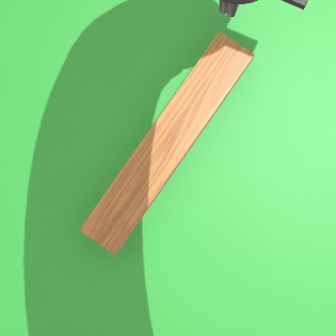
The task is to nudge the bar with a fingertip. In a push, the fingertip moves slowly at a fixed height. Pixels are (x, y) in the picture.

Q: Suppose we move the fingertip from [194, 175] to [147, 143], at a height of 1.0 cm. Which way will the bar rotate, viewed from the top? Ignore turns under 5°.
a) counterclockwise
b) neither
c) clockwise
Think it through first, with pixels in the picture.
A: In the picture, it goes mostly left.
The center of mass is at [168, 142].
The push's line passes below the center of mass.
Pushing left, below the center of mass, turns it clockwise.
Answer: c
